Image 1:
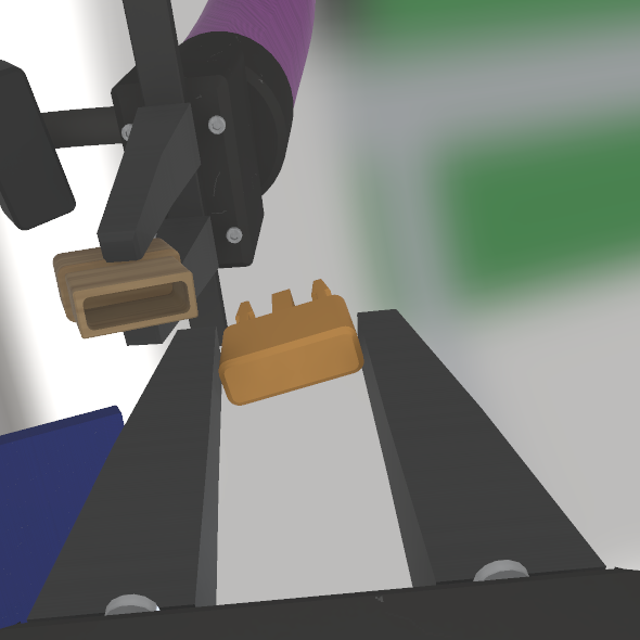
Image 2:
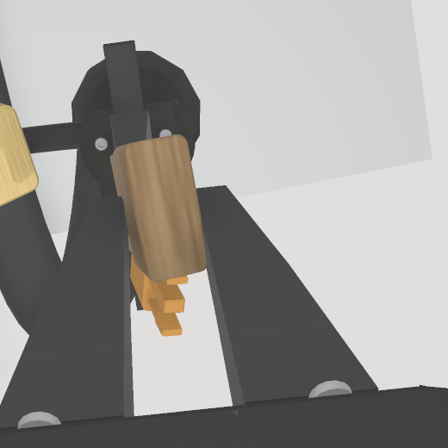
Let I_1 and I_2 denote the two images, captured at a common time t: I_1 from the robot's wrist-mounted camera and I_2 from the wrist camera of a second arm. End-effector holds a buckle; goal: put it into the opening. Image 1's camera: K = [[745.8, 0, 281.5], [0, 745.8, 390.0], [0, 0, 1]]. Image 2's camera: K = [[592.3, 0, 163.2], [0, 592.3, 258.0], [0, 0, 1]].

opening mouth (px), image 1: (137, 305)
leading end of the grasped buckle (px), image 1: (284, 303)
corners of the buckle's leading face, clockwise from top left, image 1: (239, 303), (321, 278), (328, 303), (247, 327)
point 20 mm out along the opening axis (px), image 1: (156, 331)
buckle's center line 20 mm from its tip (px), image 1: (287, 333)
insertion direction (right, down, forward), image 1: [-0.34, -0.34, 0.88]
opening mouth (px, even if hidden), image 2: (138, 200)
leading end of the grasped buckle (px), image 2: (174, 307)
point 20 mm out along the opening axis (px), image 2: (127, 196)
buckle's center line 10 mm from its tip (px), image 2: (165, 289)
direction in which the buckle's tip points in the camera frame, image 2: [0.24, 0.45, -0.86]
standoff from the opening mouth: 4 mm
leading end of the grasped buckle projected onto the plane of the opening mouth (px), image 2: (177, 310)
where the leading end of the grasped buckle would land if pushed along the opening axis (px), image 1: (278, 299)
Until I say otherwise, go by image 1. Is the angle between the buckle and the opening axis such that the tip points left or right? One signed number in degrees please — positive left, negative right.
-18
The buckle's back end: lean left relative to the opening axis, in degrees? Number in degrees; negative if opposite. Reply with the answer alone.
+18
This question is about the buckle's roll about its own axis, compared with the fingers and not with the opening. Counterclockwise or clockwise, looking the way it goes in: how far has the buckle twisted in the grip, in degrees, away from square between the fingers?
counterclockwise, 12 degrees
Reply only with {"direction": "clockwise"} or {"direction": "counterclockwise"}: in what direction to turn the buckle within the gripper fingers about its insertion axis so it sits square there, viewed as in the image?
{"direction": "clockwise"}
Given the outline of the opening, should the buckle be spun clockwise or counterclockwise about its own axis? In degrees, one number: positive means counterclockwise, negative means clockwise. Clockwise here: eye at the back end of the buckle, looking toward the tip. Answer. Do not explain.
-12
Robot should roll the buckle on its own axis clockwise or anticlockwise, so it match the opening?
clockwise
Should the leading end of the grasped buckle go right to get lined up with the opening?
no
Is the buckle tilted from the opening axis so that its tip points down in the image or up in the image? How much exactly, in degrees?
2° up
